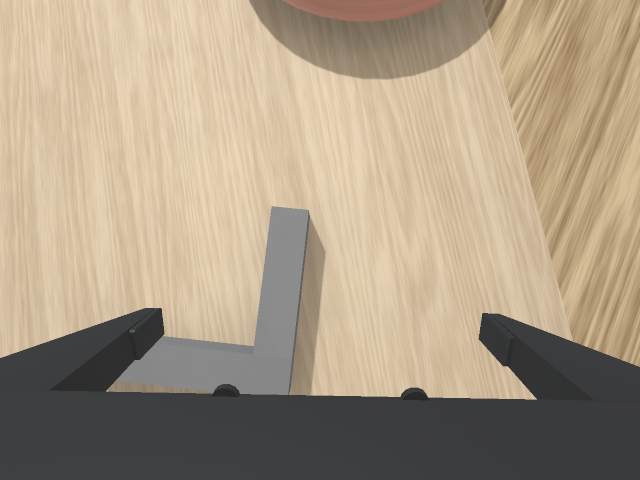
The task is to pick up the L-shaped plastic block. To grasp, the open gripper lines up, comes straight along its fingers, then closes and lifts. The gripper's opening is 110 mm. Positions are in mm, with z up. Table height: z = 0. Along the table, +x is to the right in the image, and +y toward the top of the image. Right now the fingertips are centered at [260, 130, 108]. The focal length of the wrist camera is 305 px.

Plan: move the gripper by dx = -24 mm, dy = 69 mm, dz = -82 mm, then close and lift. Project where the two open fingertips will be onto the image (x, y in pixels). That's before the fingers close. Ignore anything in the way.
[198, 192] and [369, 194]

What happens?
The fingers miss it, and close on air.
